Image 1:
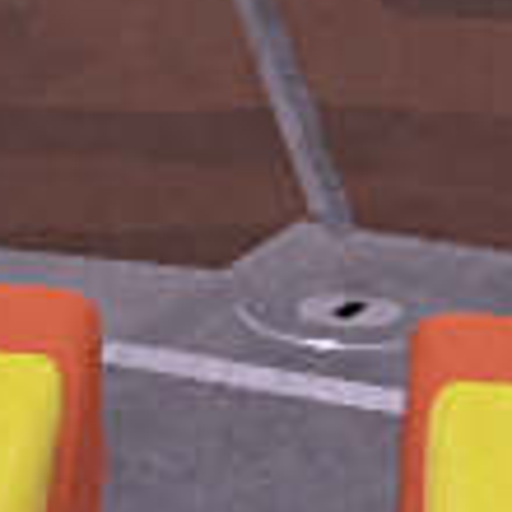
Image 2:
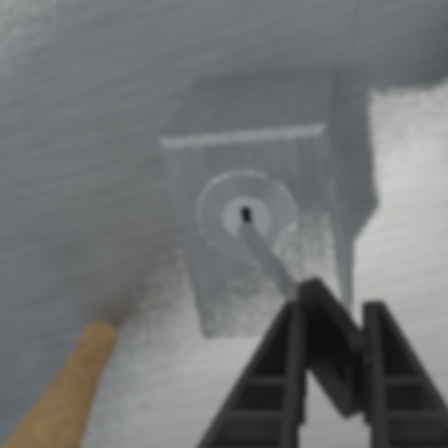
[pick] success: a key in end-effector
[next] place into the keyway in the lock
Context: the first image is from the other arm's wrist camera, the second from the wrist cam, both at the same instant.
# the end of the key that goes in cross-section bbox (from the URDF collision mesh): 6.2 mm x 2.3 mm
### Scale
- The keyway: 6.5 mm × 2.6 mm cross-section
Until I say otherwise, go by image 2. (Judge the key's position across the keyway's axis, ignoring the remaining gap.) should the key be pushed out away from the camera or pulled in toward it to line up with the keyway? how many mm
pushed out away from the camera, 2.5 mm
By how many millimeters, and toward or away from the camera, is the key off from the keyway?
2.5 mm toward the camera.
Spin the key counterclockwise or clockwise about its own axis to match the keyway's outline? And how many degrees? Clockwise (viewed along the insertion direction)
Can't tell exactly from this view: probably between 3° counterclockwise and 31° counterclockwise. A closer look or another angle would help.
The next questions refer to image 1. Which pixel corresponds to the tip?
(341, 232)
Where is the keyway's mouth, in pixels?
(349, 310)
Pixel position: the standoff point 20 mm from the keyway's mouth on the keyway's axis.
(358, 141)
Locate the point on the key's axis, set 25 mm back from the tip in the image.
(267, 26)
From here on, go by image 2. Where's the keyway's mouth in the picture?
(246, 218)
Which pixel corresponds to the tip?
(241, 227)
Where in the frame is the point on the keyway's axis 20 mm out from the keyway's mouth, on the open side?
(235, 257)
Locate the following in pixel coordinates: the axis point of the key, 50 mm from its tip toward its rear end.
(342, 363)
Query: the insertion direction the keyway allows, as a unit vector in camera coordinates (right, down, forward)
[0.04, -0.48, 0.88]
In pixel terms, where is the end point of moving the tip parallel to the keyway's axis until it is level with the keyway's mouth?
(247, 209)
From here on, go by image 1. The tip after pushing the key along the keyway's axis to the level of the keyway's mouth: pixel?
(337, 315)
